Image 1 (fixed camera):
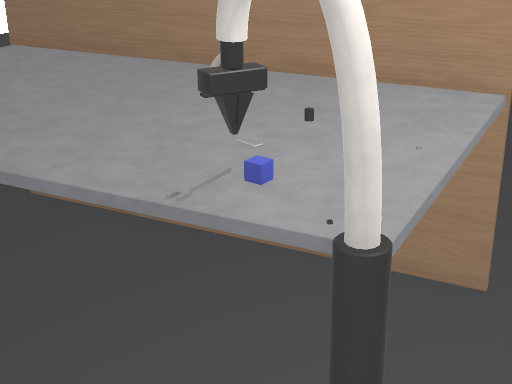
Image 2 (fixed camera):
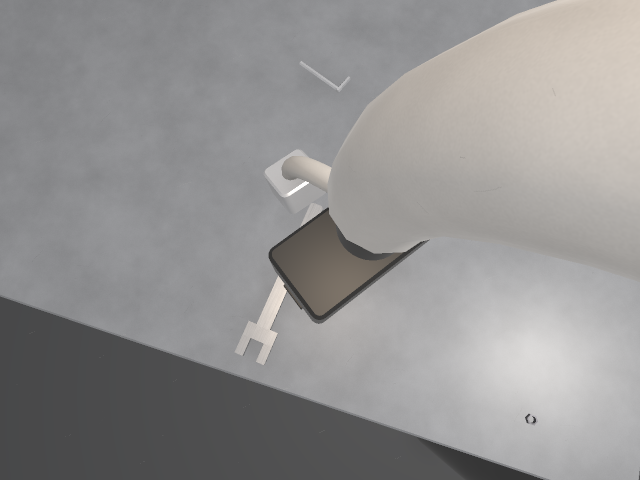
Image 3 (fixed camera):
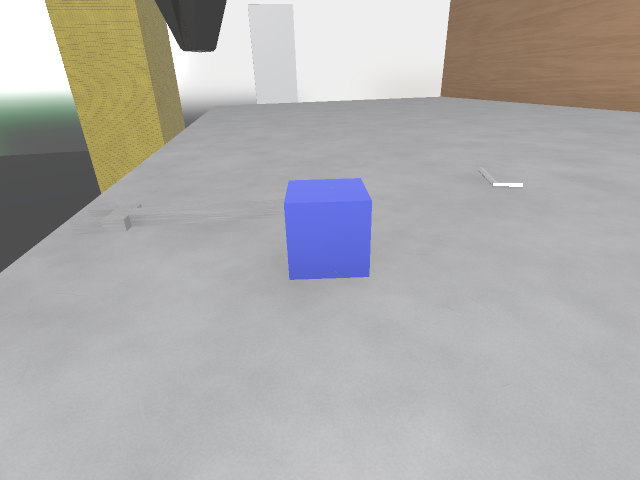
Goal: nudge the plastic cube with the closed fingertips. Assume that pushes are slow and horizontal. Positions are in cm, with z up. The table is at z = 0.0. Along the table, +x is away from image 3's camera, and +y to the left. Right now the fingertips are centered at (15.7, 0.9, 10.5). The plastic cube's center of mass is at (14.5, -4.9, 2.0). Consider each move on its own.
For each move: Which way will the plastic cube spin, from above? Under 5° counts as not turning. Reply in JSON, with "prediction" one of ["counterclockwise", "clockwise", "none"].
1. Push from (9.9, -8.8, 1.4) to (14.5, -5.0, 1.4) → {"prediction": "counterclockwise"}
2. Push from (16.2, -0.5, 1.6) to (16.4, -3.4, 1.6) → {"prediction": "clockwise"}
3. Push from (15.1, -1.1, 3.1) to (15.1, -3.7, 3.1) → {"prediction": "clockwise"}
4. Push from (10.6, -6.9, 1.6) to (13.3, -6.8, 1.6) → {"prediction": "counterclockwise"}
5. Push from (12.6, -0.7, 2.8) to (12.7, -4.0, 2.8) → {"prediction": "counterclockwise"}
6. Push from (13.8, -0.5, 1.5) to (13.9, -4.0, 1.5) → {"prediction": "counterclockwise"}
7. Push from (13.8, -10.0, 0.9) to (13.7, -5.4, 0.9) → {"prediction": "clockwise"}
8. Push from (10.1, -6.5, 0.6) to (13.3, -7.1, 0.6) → {"prediction": "counterclockwise"}
